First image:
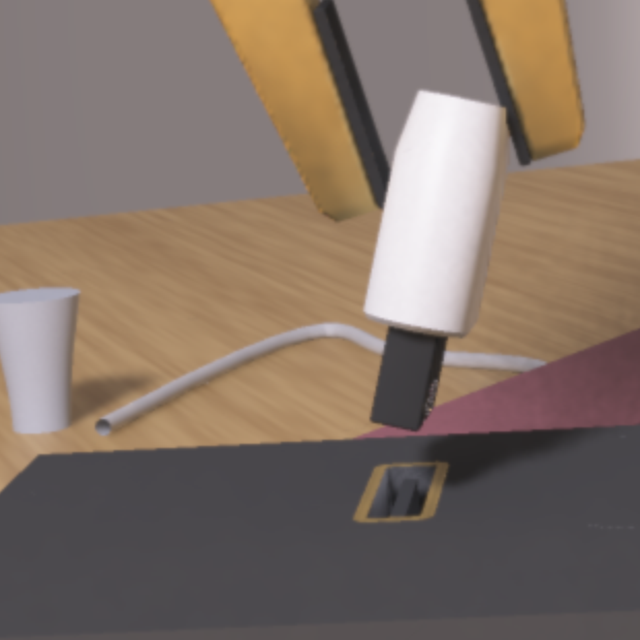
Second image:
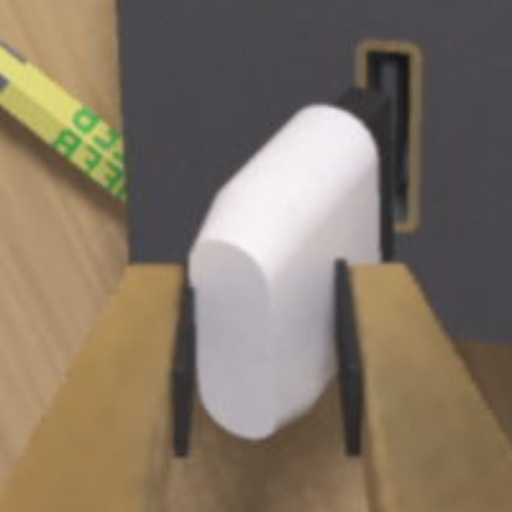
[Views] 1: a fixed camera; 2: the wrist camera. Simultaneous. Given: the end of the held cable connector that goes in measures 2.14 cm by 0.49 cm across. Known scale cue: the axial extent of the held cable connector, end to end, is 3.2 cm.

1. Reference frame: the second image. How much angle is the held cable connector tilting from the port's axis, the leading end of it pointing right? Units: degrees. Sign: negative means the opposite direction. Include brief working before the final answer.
Leading end at [373, 172]
30 mm back along its center line: [241, 331]
If it were straight, that would be at [319, 320]
The difference has a component of 70.2 px left
At about 10.85 px/mm, that's 70.2 / 10.85 = 6.5 mm
Its tail end leans asin(6.5 / 30) = 13° that way, so its leading end points right
So: 13

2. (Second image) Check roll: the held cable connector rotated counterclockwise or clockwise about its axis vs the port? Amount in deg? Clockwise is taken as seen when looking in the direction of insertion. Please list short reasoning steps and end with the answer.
Across its leading end, its midline runs from [354, 167] to [393, 177]
Matched to the port, that would run from [354, 167] to [393, 177]
So it's rolled about 0°
So: 0°

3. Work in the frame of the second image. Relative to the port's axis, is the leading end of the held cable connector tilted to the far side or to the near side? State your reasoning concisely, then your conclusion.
Leading end at [373, 172]
30 mm back along its center line: [241, 331]
If it were straight, that would be at [319, 320]
The difference has a component of 46.5 px to the far side
At about 9.1 px/mm, that's 46.5 / 9.1 = 5.1 mm
Its tail end leans asin(5.1 / 30) = 10° that way, so its leading end points to the near side
So: near side

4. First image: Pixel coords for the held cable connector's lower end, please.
[402, 415]

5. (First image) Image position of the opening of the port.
[403, 490]

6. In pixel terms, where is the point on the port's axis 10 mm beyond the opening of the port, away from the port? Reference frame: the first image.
[396, 390]

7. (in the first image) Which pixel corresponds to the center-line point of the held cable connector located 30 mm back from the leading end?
[462, 117]

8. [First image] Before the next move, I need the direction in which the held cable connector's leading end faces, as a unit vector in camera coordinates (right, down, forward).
[-0.20, 0.98, -0.02]

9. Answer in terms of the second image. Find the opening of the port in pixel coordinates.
[387, 137]

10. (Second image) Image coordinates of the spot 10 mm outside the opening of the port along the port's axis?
[373, 176]

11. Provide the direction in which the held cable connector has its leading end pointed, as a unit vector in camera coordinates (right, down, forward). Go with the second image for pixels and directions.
[0.47, -0.36, 0.81]

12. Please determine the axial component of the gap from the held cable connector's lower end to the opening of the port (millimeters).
7.3 mm

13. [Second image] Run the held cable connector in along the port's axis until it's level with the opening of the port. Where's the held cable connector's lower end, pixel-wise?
[384, 144]

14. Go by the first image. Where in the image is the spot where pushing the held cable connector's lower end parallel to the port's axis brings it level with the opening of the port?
[407, 488]

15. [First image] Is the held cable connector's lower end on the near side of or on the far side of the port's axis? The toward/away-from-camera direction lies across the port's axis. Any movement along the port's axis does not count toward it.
far side

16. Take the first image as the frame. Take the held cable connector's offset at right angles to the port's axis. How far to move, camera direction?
0.9 mm toward the camera.

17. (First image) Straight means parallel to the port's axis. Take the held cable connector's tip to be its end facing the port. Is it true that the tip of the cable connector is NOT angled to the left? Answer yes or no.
no

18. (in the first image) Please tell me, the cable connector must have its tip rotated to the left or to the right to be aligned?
To the right.
